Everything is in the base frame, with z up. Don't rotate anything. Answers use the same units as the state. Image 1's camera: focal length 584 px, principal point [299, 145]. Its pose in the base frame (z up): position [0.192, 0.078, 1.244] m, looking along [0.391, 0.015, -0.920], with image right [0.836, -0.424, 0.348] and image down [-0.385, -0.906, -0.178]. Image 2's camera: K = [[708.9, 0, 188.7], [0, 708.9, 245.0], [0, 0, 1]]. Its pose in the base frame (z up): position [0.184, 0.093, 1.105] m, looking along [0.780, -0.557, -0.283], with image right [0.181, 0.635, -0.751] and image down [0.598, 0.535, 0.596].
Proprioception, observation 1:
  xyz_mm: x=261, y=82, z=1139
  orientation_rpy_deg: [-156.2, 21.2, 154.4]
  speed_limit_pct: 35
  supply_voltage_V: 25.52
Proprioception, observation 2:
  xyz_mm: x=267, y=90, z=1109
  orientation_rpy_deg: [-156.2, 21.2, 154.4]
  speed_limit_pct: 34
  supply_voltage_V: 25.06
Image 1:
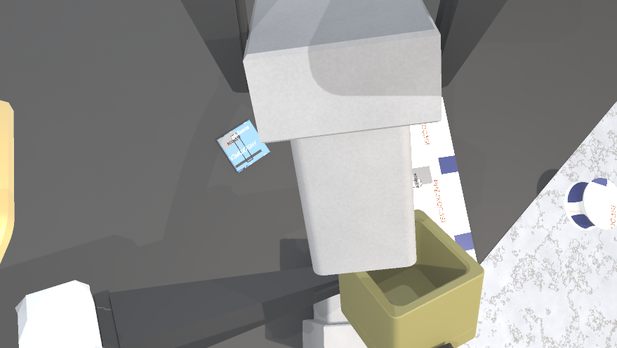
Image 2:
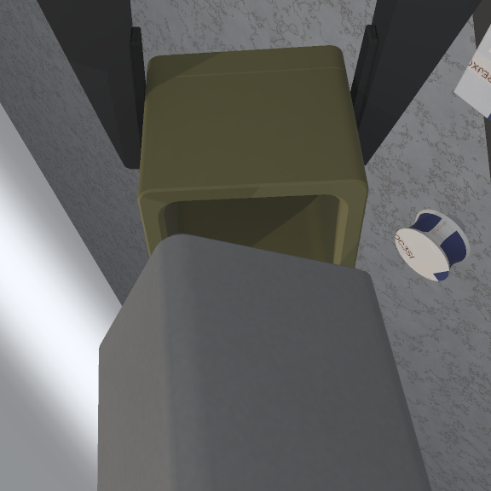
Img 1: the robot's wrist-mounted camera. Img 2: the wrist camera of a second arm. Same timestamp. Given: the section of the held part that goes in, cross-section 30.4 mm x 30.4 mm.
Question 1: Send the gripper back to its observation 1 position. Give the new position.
x=261, y=82, z=1139

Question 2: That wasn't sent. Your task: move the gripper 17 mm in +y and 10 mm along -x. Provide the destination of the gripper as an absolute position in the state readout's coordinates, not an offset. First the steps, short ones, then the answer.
Now at x=267, y=90, z=1109
Move by x=-10, y=17, z=0
x: 267 - 10 = 257
y: 90 + 17 = 107
z: 1109 + 0 = 1109
So: x=257, y=107, z=1109

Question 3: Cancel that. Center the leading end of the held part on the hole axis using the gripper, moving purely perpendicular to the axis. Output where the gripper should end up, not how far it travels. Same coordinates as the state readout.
x=288, y=91, z=1107
